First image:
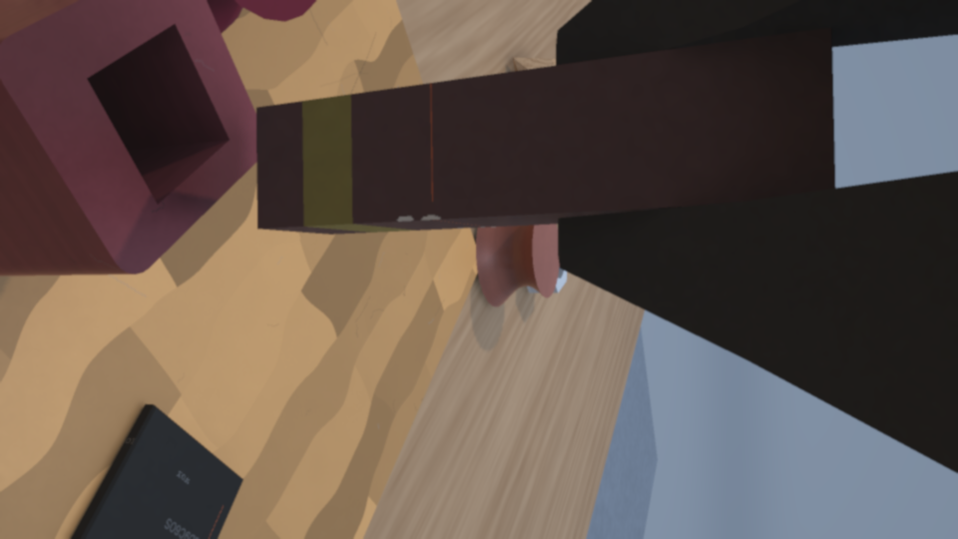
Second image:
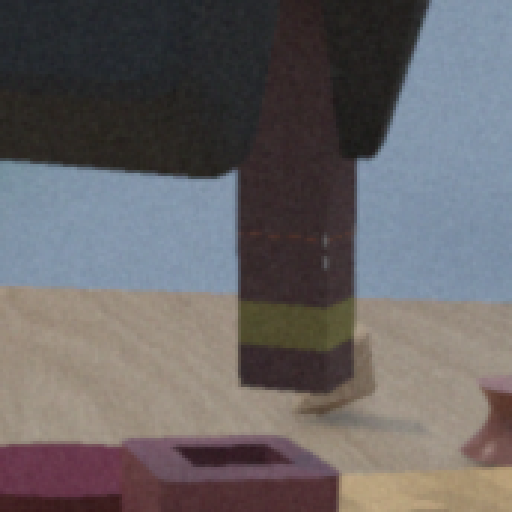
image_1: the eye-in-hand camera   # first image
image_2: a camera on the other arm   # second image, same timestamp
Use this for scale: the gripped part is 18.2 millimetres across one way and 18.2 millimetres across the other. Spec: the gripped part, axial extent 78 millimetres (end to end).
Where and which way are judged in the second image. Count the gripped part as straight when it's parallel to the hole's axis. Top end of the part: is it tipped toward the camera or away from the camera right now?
toward

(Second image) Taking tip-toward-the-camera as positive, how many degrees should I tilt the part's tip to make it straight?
3 degrees

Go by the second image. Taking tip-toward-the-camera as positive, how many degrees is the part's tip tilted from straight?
-3 degrees

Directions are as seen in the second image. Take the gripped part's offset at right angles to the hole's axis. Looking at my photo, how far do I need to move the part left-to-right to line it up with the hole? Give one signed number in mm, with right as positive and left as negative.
-13 mm

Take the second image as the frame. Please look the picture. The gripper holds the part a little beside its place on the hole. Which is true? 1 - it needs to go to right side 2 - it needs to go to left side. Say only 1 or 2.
2

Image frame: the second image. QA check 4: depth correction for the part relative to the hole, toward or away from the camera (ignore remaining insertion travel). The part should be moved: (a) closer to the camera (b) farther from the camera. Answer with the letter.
a

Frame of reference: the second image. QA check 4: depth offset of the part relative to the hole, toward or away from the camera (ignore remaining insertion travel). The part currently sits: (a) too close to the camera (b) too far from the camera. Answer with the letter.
b
